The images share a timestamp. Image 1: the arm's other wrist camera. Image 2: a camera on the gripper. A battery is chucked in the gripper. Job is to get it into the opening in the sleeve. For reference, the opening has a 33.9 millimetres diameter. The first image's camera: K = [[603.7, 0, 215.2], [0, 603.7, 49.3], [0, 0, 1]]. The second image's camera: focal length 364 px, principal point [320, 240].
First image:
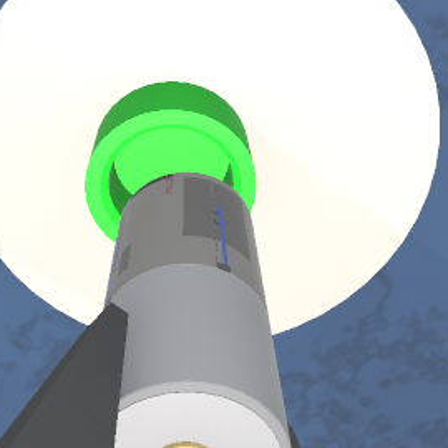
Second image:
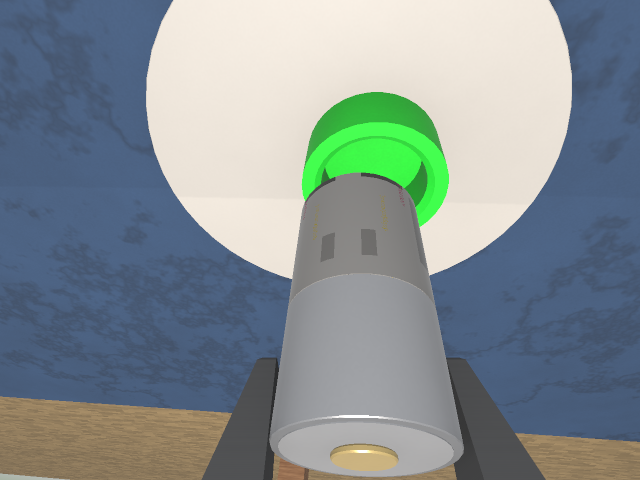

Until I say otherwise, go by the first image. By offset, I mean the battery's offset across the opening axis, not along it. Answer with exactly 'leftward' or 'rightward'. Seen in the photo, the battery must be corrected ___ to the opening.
leftward
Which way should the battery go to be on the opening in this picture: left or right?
left
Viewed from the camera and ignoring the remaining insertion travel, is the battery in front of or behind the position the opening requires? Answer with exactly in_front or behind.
behind
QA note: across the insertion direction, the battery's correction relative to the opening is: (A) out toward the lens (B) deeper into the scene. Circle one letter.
A
